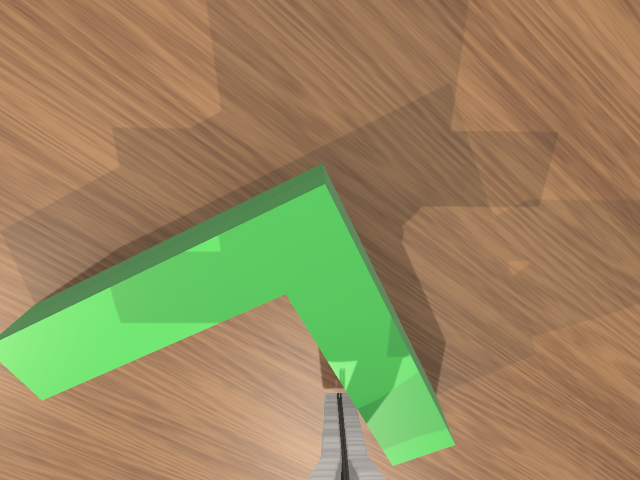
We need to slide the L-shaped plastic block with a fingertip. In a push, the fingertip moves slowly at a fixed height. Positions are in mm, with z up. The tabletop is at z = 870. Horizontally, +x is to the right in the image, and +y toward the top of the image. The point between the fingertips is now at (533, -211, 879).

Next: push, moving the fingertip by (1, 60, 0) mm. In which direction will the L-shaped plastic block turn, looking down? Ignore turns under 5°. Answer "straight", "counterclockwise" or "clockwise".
counterclockwise

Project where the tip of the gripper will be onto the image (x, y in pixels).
(346, 257)

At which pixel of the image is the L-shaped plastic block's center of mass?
(266, 316)

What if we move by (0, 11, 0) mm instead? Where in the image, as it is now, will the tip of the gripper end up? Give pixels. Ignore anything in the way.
(338, 388)

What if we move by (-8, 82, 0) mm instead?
(315, 183)

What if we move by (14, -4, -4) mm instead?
(376, 409)

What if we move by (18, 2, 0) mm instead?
(391, 405)

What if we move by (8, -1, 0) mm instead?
(362, 412)
